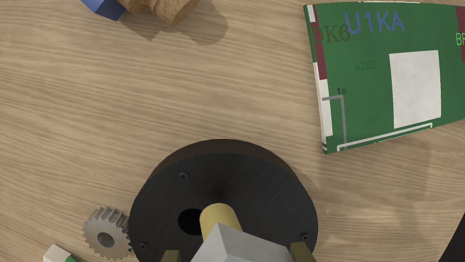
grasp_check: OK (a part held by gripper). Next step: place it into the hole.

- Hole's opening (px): x=194, y=222
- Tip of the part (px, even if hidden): x=217, y=216
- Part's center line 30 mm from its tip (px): x=230, y=258
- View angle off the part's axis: 33 degrees
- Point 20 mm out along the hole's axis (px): x=189, y=246
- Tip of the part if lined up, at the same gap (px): x=192, y=234
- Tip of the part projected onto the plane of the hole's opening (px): x=217, y=205

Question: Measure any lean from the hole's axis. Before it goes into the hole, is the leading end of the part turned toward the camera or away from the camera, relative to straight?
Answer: away

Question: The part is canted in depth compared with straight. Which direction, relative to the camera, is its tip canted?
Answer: Away from the camera

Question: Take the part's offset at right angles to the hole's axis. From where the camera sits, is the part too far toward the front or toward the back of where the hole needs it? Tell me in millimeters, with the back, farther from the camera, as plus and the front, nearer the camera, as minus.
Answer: -12 mm

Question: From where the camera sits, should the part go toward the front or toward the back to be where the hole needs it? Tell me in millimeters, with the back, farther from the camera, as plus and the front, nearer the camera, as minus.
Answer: +12 mm

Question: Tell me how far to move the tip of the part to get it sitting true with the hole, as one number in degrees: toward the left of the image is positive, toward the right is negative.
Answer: -10°

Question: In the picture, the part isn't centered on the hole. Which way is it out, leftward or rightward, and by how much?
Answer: Rightward, 11 mm

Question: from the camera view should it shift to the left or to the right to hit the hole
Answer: to the left
